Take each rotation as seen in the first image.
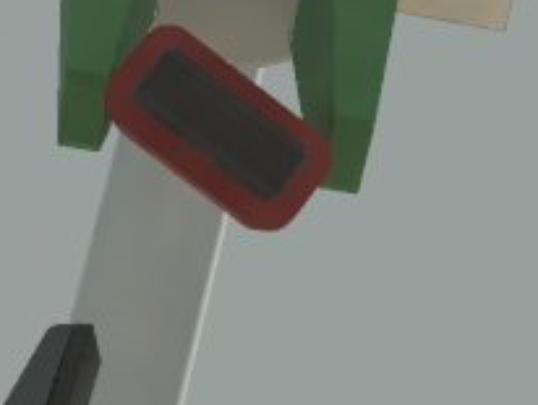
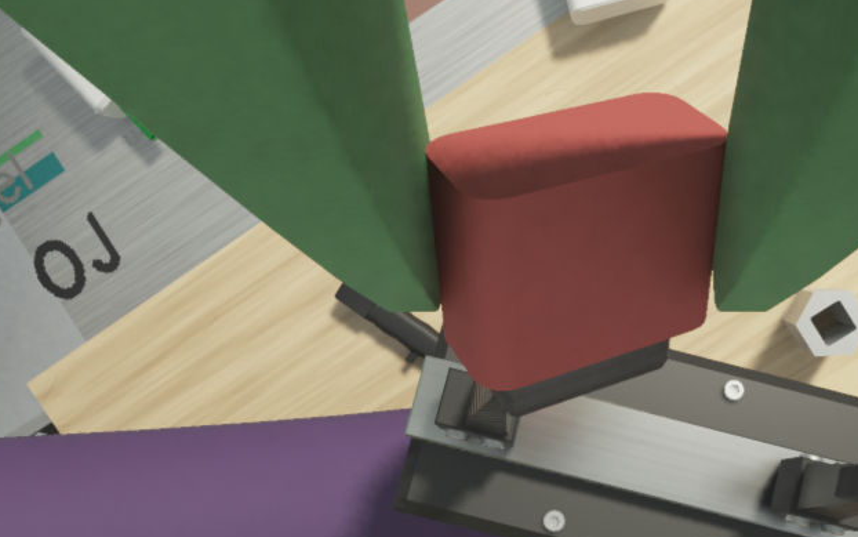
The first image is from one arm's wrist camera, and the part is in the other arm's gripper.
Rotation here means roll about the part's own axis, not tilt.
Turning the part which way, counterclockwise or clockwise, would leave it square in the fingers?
counterclockwise
